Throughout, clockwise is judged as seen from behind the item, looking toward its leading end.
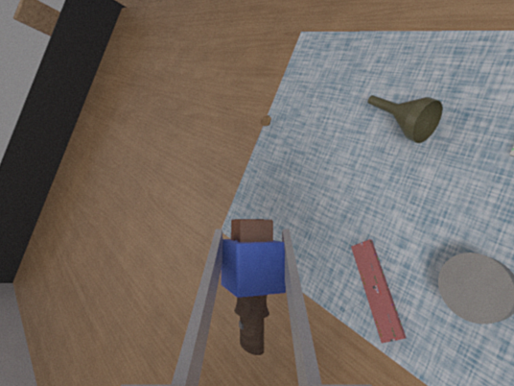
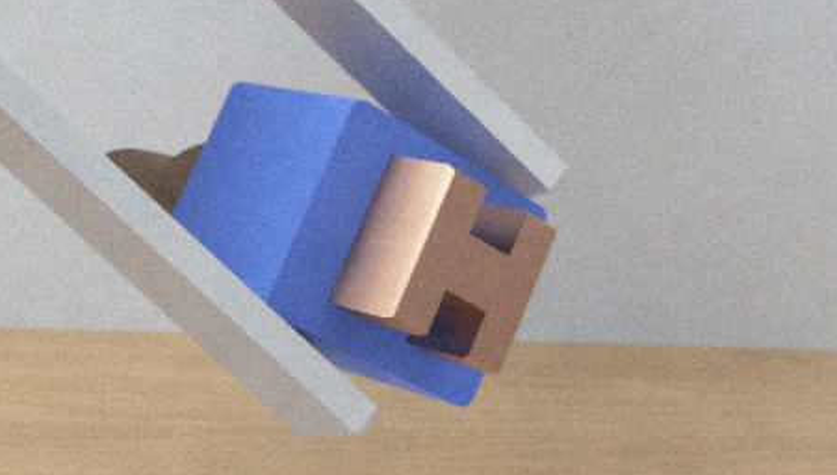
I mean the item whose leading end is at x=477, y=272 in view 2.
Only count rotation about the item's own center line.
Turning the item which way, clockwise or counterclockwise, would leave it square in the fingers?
counterclockwise
